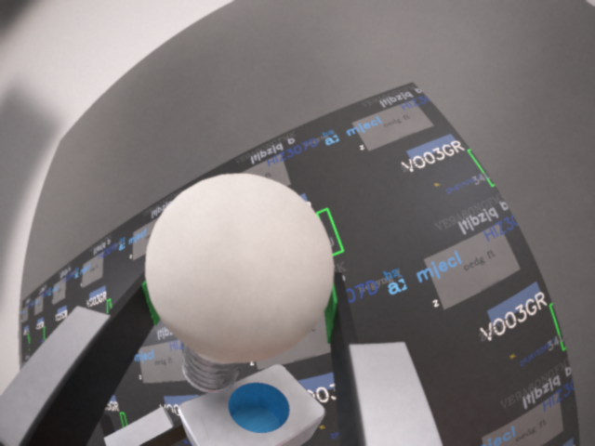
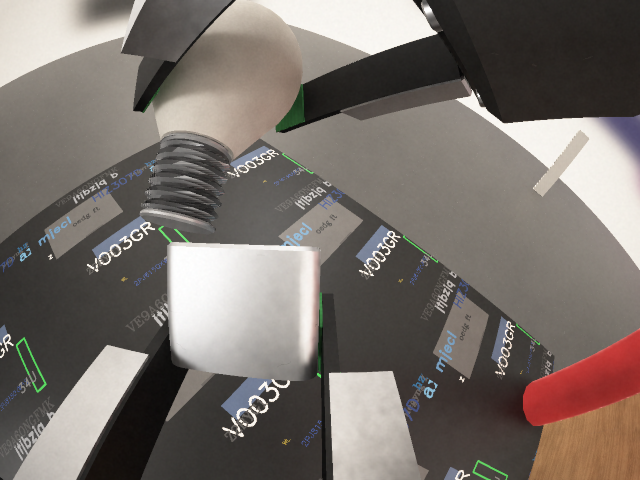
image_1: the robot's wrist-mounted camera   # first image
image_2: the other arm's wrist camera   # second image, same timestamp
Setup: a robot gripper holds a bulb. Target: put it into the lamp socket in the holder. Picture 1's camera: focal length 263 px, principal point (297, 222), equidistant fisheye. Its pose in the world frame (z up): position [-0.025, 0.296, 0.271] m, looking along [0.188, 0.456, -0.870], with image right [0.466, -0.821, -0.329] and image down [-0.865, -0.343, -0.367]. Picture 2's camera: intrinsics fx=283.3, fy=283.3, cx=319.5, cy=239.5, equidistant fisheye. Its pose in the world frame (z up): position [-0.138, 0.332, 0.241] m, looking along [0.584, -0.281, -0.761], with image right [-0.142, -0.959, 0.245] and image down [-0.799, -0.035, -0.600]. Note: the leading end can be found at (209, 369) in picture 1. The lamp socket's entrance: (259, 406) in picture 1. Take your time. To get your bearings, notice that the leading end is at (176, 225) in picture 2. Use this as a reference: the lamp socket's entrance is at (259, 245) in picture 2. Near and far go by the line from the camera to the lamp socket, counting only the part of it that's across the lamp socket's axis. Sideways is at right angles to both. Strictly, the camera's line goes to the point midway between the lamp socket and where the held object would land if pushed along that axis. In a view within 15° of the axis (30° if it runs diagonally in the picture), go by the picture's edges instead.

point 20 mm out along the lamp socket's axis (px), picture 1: (263, 383)
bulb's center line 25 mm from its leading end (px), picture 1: (218, 337)
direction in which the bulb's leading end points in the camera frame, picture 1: [-0.36, 0.87, 0.35]
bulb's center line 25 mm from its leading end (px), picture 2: (196, 152)
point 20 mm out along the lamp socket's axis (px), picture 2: (261, 184)
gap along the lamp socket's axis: 5.2 mm
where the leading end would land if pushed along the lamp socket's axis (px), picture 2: (175, 242)
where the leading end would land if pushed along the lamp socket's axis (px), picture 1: (209, 376)

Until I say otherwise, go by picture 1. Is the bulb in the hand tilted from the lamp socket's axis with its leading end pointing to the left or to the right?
left

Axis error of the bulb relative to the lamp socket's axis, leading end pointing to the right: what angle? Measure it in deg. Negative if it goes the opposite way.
-10

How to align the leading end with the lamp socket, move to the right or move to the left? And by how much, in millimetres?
22.7 mm right

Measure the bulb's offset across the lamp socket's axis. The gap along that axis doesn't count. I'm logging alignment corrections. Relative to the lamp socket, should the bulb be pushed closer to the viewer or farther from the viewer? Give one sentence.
It should be pushed closer to the viewer.

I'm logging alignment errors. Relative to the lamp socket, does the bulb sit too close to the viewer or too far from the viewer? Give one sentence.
It sits too far from the viewer.

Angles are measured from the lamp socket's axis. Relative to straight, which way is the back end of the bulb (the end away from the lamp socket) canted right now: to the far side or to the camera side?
Camera side
